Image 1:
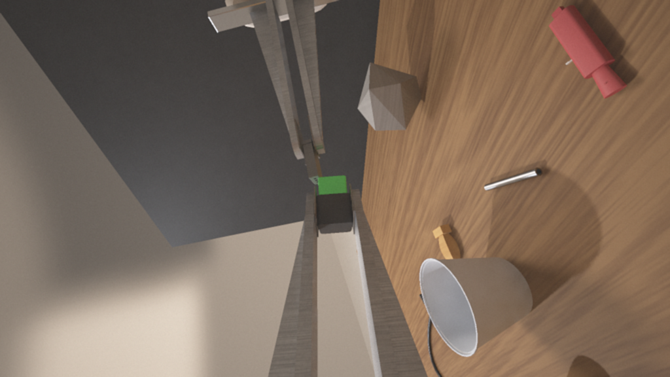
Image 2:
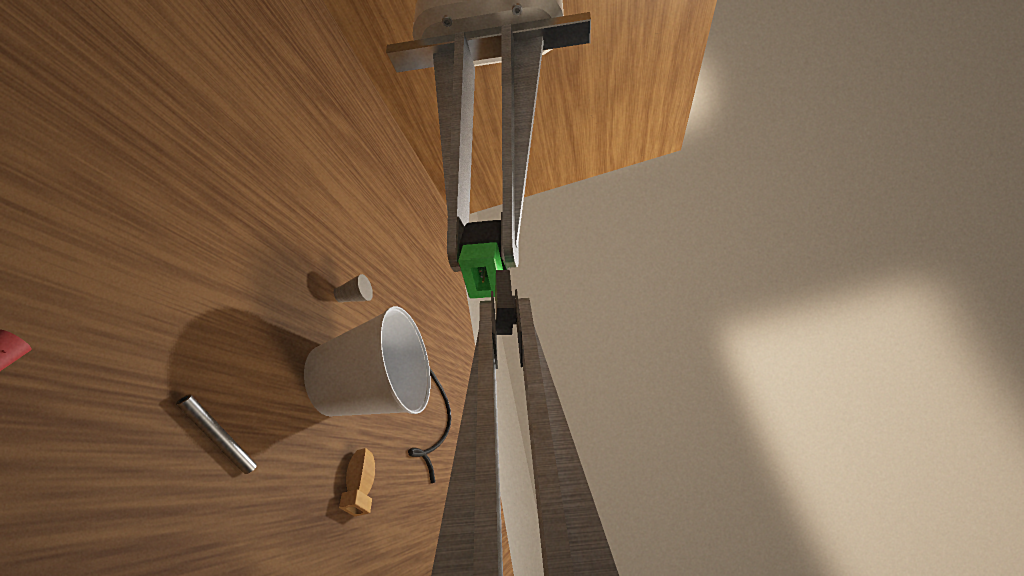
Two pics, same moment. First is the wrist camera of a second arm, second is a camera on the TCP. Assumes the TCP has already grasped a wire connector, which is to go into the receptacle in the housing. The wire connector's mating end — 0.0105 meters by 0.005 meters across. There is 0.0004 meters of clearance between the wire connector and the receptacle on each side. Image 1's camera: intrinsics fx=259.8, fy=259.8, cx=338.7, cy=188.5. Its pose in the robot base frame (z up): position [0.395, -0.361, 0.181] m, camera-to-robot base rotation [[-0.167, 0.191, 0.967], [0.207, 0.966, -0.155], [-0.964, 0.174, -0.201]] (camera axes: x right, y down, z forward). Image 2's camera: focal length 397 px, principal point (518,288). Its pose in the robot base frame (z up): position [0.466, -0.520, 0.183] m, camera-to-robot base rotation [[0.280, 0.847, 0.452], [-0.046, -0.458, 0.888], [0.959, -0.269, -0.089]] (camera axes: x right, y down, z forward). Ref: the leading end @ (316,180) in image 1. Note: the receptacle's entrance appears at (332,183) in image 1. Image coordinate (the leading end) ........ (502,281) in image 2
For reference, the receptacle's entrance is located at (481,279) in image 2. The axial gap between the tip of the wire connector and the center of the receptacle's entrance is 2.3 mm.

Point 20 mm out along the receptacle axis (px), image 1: (329,149)
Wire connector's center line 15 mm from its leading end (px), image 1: (311,155)
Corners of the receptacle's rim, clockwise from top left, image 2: (470,267), (485,266), (491,290), (476,291)
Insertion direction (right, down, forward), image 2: [0.06, -0.64, 0.76]
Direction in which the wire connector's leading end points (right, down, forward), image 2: [-0.07, -0.63, 0.78]
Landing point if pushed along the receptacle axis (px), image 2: (502,277)
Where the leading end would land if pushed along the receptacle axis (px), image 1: (316,184)
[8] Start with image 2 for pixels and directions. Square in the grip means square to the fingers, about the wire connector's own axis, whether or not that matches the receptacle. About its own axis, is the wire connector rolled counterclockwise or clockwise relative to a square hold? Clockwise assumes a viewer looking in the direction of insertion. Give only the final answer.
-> Clockwise
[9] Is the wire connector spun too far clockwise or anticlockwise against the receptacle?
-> clockwise
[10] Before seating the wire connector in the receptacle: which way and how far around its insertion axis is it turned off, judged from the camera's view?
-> clockwise 12°
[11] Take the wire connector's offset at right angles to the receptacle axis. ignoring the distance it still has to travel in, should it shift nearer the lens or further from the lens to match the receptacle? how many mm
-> further from the lens, 2.7 mm
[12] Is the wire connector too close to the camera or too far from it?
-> Too close
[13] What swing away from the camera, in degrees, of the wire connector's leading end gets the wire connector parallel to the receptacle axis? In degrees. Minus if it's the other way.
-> -2
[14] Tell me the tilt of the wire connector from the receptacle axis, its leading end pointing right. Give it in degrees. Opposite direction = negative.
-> -7
